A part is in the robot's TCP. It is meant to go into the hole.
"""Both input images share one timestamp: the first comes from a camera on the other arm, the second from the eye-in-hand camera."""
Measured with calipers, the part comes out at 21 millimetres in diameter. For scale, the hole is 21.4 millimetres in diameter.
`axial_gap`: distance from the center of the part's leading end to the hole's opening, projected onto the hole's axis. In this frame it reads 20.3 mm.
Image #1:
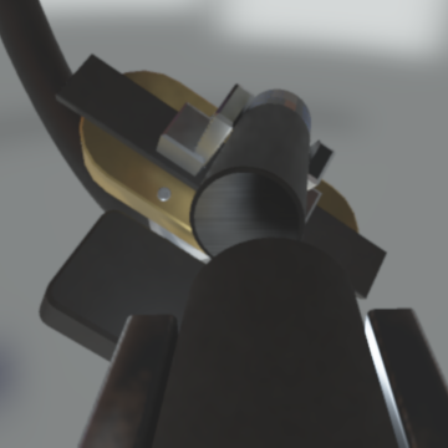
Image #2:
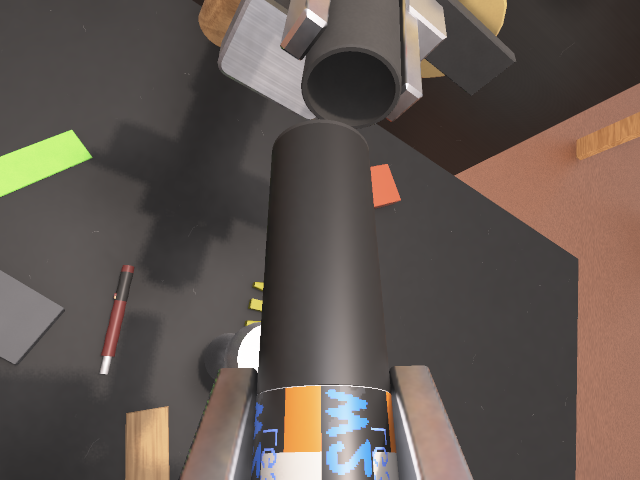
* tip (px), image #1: [246, 222]
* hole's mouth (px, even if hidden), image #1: [271, 311]
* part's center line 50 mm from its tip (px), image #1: [271, 140]
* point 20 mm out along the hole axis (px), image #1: [270, 241]
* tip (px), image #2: [320, 154]
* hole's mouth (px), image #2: [350, 92]
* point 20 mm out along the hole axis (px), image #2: [346, 152]
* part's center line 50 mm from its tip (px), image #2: [323, 398]
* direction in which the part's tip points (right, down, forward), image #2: [-0.01, -0.87, 0.49]
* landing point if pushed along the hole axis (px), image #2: [327, 93]
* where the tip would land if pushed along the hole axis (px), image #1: [241, 289]
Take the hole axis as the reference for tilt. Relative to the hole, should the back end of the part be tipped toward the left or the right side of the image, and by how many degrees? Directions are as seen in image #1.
Toward the left side, 6 degrees
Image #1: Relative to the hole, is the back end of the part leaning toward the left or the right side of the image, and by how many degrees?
Toward the right side, 6 degrees
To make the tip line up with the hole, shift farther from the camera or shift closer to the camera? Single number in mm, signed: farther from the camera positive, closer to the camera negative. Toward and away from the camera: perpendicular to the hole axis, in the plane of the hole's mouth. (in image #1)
4
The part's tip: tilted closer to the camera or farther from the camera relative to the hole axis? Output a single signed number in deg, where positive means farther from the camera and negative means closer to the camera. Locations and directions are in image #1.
-1
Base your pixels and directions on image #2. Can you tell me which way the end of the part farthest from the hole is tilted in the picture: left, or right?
Right
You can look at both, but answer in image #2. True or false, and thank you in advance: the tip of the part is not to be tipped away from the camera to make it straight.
False
